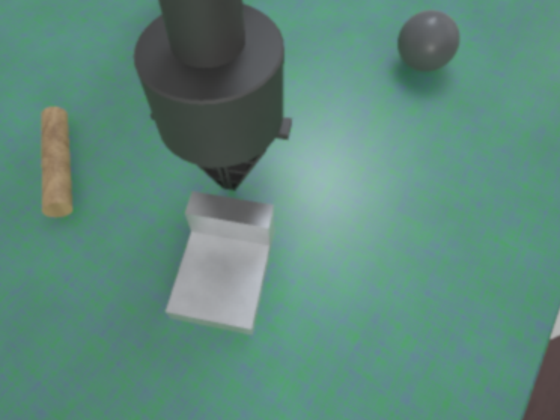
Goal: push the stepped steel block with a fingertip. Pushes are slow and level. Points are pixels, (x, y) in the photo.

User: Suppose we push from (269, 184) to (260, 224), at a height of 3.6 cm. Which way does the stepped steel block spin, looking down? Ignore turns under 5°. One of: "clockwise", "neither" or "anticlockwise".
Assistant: clockwise

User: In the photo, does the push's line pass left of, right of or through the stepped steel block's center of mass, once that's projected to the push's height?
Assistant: Right of it

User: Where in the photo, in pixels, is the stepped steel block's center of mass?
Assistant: (226, 254)
